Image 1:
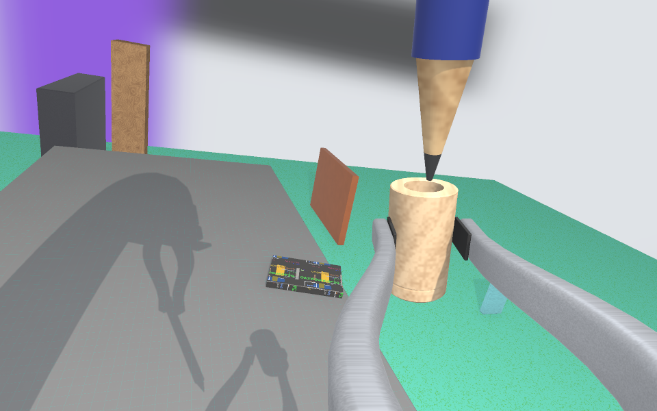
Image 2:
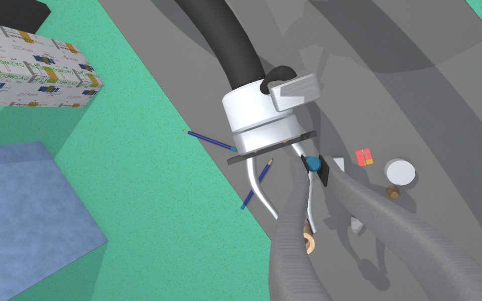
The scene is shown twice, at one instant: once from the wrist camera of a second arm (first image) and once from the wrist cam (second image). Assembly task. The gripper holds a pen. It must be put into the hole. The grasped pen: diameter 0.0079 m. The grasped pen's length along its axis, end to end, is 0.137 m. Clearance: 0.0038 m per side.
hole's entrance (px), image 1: (423, 186)
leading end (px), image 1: (429, 179)
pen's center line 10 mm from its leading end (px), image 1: (438, 106)
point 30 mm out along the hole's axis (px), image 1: (430, 108)
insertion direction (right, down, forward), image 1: [0.00, 0.94, 0.34]
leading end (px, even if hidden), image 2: (299, 160)
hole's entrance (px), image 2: (303, 244)
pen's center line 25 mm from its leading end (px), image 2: (300, 160)
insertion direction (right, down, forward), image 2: [0.12, -0.09, 0.99]
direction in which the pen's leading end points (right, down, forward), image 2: [0.15, 0.02, 0.99]
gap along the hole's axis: 30 mm
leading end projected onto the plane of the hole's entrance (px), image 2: (296, 157)
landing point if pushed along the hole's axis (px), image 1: (412, 355)
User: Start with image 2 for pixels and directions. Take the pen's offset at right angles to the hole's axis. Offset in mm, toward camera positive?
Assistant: 95 mm
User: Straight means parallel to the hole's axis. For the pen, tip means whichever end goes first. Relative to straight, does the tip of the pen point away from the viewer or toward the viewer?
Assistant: away
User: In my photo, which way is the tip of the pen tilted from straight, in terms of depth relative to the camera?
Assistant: Away from the camera
